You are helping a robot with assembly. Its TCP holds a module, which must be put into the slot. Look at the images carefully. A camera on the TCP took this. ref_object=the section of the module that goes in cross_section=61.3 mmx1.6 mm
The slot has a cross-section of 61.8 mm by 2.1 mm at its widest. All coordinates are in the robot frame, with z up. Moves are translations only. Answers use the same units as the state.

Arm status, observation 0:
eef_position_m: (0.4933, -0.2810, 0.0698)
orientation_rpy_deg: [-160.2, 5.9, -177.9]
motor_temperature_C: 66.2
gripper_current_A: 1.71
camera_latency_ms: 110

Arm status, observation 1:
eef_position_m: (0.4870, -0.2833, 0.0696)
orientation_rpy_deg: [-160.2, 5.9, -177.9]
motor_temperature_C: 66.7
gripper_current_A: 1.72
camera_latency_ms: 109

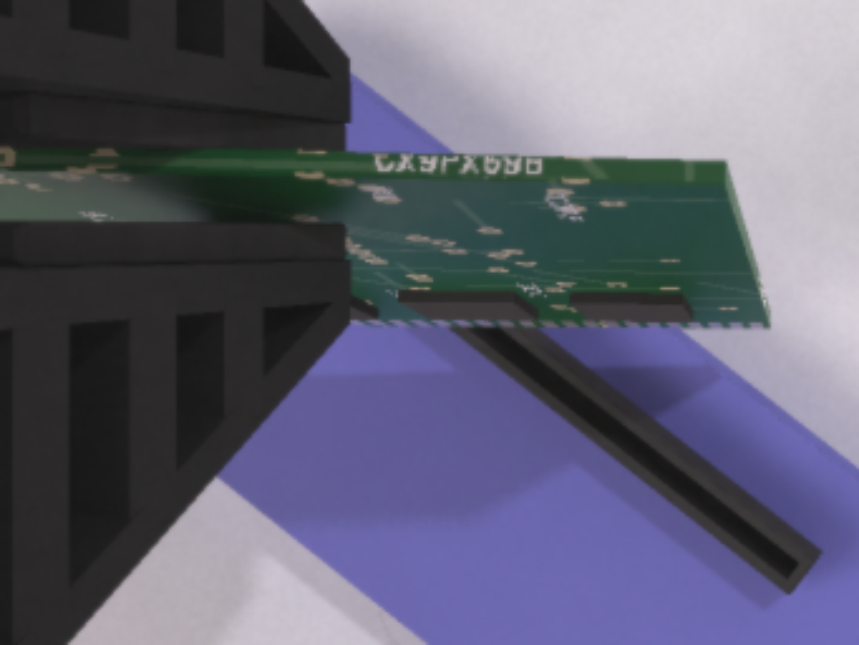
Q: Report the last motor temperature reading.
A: 66.7 C
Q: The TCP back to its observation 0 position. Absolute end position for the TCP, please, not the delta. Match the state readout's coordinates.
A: (0.4933, -0.2810, 0.0698)
